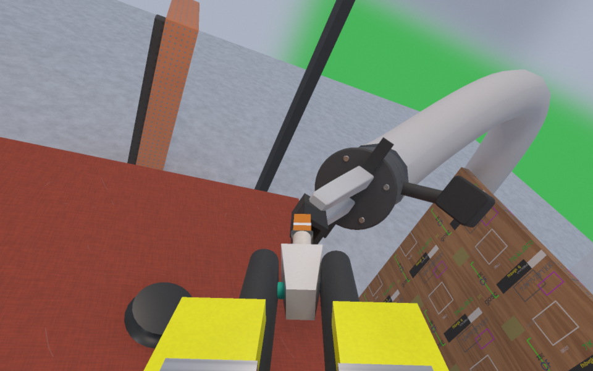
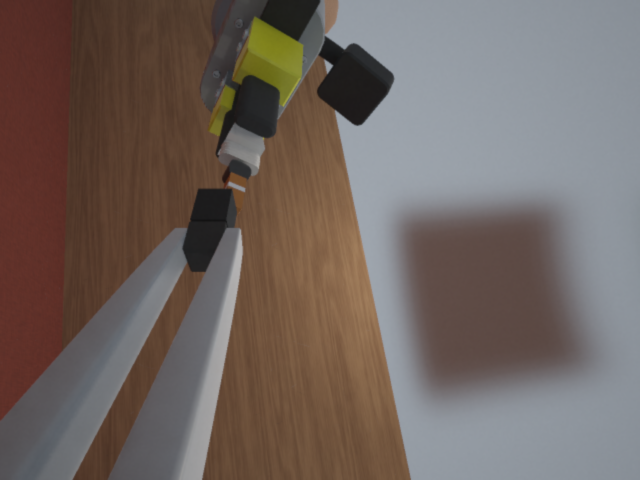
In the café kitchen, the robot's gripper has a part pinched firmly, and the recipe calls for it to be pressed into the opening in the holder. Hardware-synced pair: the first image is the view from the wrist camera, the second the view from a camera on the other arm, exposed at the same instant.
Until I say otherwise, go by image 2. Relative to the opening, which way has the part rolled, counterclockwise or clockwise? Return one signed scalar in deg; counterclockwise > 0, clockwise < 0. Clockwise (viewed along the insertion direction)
31

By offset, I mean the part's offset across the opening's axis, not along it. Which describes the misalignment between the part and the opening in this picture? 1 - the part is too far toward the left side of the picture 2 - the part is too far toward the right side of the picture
2

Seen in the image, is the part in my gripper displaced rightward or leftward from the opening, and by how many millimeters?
Rightward, 5.2 mm

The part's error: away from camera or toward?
Away from the camera.

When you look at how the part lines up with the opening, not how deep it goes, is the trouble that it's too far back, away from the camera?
Yes
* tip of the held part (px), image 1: [302, 221]
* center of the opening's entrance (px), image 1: [308, 233]
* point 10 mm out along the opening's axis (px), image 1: [309, 243]
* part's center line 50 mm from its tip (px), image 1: [301, 285]
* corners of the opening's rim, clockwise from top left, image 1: [306, 222], [320, 231], [311, 243], [297, 235]
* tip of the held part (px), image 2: [229, 211]
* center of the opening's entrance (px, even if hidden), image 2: [218, 200]
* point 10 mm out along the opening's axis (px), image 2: [221, 183]
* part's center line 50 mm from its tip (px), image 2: [244, 136]
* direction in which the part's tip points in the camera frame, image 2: [0.00, 0.76, -0.65]
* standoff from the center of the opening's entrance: 0.2 mm
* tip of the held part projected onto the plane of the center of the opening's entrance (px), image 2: [229, 211]
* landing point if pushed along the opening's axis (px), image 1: [302, 220]
